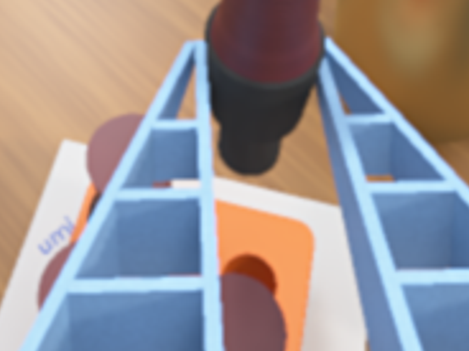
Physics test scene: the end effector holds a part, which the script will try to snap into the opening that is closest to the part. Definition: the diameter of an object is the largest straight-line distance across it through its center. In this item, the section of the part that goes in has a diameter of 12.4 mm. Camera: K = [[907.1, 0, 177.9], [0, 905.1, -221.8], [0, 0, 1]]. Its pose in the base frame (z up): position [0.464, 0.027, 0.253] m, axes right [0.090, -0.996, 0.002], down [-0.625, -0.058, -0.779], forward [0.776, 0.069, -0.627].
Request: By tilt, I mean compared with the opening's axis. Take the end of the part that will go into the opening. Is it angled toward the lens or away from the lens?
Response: Toward the lens
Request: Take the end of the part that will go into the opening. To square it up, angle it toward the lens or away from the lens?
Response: Away from the lens
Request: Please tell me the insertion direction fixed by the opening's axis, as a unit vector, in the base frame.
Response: [0.00, 0.00, -1.00]
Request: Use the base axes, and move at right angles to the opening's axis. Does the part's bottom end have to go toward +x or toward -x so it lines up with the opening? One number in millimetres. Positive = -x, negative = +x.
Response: 3.6
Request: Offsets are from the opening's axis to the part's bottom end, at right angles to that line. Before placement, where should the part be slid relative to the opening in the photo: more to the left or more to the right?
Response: It should be slid more to the right.
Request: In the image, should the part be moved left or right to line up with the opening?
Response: Right
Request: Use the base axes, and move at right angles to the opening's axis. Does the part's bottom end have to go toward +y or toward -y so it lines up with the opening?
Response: -y
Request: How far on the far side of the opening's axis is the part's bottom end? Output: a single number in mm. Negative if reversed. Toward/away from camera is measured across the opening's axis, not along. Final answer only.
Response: 3.4
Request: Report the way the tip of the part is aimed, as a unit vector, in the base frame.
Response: [-0.05, 0.03, -1.00]
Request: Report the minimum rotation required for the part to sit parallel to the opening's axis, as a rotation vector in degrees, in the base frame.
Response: [-2, -3, 0]
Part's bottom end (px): (248, 148)
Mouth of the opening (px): (248, 282)
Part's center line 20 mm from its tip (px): (257, 87)
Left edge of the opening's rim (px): (220, 277)
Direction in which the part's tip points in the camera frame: [-0.04, 0.81, 0.59]
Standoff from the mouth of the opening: 51.8 mm
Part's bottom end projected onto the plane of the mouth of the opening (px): (236, 265)
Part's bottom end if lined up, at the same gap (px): (262, 167)
